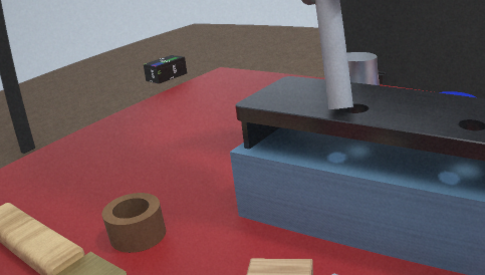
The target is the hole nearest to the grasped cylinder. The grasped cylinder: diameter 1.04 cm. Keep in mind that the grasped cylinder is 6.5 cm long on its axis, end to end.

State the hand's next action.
Tilt the grasped cylinder's upper end 5° to the right and 19° toward the viewer, pivoting on its tip. Move the grasped cylinder 6.2 mm to the right and 4.3 mm away from the viewer. Then push it straight in.
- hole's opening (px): (355, 108)
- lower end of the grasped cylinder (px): (341, 108)
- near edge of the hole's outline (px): (355, 113)
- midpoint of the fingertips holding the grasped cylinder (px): (326, 0)
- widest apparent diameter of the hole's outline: 27 px
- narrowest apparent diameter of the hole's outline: 9 px
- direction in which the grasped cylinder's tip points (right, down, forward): [0.12, 0.99, 0.09]
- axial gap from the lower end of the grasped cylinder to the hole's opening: 1.9 mm
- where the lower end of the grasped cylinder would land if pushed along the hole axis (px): (341, 112)
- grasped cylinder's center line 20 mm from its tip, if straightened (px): (339, 61)
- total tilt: 20°
